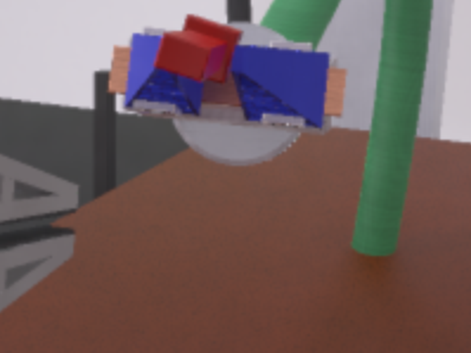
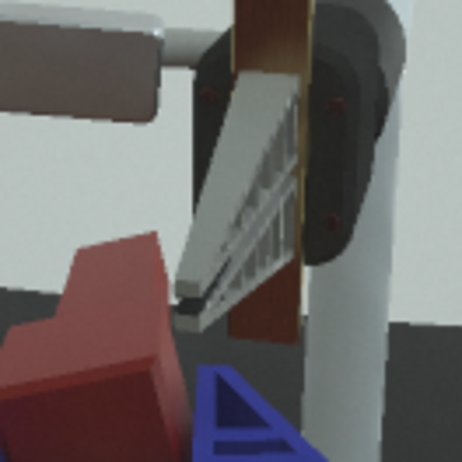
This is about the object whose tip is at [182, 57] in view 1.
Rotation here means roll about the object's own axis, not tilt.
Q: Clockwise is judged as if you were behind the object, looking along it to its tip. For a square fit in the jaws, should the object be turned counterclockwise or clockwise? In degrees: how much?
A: clockwise, 12°

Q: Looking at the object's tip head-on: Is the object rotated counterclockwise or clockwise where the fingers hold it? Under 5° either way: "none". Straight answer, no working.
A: clockwise
